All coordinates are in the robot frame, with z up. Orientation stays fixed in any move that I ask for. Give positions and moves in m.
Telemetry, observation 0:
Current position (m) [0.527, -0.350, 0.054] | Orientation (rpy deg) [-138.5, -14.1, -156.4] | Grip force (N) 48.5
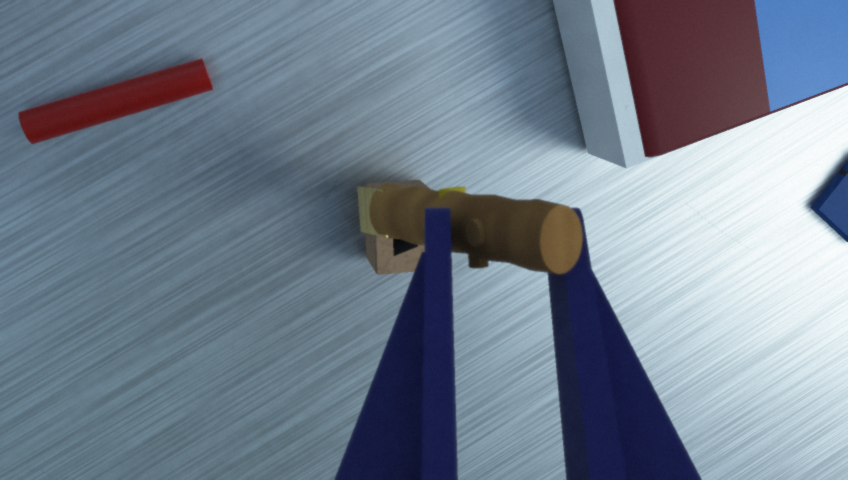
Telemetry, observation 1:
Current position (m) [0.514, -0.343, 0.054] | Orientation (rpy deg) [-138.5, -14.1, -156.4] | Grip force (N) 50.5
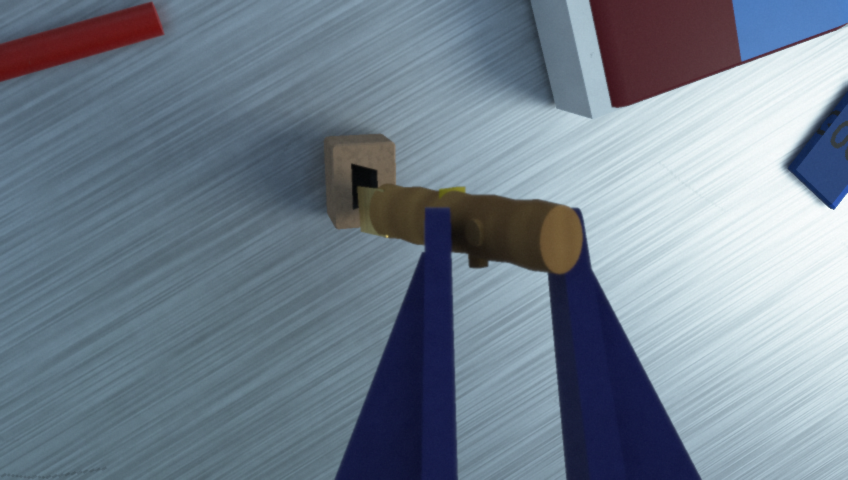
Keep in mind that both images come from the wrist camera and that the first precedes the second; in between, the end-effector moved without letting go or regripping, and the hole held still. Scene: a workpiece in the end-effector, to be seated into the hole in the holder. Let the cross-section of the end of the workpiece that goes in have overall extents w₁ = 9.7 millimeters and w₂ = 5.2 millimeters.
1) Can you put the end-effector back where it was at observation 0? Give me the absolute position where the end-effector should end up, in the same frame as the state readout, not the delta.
[0.527, -0.350, 0.054]
